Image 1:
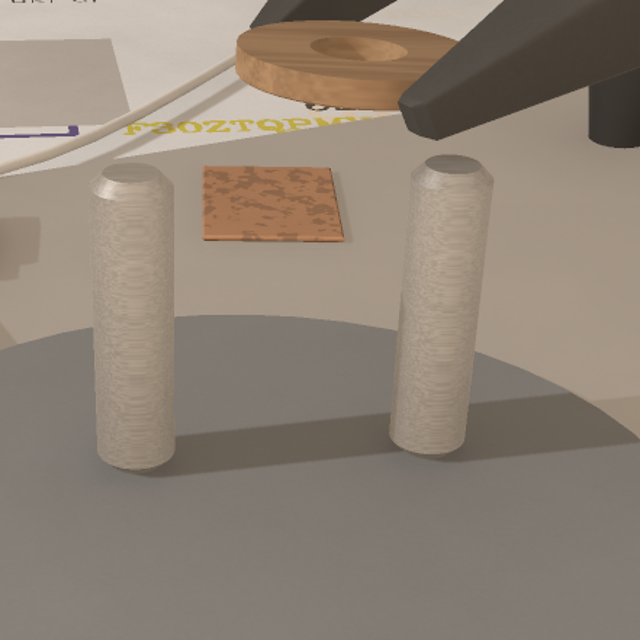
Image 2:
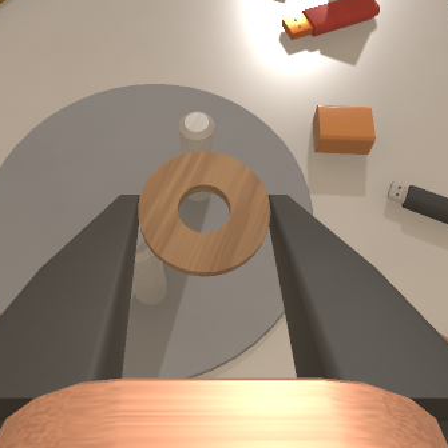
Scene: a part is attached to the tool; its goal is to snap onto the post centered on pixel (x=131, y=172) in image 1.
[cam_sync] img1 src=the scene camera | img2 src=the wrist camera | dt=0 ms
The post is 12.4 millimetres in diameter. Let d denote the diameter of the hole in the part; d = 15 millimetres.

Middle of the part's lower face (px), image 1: x=356, y=77
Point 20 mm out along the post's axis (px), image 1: x=128, y=33
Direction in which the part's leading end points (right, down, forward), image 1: [-0.06, 0.86, 0.50]
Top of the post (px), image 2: x=196, y=121
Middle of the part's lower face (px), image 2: x=203, y=214
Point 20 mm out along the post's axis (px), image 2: x=195, y=81
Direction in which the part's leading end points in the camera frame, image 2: [0.00, 0.43, 0.90]
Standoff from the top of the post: 8.0 mm
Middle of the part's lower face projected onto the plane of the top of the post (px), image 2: x=203, y=226
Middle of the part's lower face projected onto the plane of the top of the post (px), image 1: x=352, y=127
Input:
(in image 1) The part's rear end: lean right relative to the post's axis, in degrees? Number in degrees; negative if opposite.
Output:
+2
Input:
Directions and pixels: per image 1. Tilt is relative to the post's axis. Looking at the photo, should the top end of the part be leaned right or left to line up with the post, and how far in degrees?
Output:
Left, 2°
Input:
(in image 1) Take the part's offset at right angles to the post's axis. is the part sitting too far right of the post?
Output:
yes
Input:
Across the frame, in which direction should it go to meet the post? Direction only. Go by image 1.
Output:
left
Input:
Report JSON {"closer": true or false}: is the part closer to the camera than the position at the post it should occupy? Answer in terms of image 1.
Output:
{"closer": false}
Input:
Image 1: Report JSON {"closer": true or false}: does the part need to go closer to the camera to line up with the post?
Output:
{"closer": true}
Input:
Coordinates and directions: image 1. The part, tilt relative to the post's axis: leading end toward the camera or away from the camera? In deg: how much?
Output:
Toward, 3°
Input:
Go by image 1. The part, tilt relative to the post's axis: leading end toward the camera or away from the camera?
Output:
Toward
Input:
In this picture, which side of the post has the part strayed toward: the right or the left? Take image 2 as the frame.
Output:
It has strayed toward the right.
